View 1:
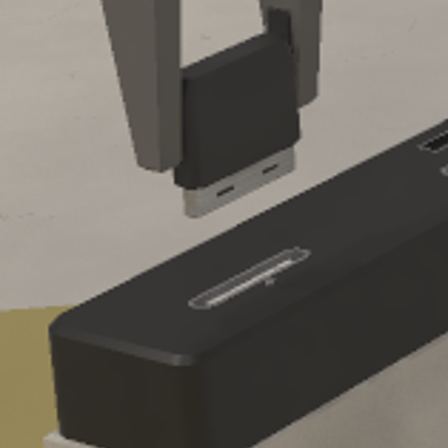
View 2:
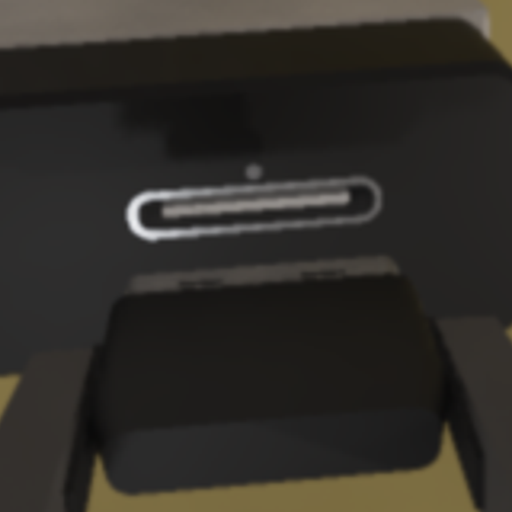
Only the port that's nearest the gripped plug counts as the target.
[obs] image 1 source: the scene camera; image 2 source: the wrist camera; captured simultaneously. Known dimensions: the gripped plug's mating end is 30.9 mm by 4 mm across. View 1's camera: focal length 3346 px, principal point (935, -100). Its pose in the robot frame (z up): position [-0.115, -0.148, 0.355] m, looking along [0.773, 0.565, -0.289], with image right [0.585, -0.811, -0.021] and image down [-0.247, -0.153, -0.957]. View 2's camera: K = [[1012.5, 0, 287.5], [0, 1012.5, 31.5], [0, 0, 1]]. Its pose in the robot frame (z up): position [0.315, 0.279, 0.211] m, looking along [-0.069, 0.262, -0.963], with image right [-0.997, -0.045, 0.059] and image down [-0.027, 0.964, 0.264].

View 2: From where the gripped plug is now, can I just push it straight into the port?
Yes. It's lined up and straight, so slide it straight in.
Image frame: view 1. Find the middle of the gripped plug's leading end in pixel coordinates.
(241, 192)
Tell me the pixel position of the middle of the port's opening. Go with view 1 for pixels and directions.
(250, 278)
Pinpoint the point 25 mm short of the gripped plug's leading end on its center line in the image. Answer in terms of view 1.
(231, 75)
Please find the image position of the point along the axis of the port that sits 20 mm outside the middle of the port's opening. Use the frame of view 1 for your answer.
(242, 186)
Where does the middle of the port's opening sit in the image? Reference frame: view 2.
(256, 207)
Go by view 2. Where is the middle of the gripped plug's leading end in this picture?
(262, 280)
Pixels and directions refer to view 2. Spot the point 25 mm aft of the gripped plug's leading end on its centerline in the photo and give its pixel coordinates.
(271, 419)
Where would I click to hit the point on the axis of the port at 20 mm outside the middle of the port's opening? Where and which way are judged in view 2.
(261, 283)
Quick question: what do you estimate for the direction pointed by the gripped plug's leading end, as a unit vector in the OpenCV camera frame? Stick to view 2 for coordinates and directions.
[-0.06, -0.26, 0.96]
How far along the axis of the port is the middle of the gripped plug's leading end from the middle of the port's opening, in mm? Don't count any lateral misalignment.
18.8 mm
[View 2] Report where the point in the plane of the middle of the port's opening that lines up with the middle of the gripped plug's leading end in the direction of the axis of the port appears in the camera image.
(257, 209)
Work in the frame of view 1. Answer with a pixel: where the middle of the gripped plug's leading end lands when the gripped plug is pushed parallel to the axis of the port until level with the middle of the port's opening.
(248, 278)
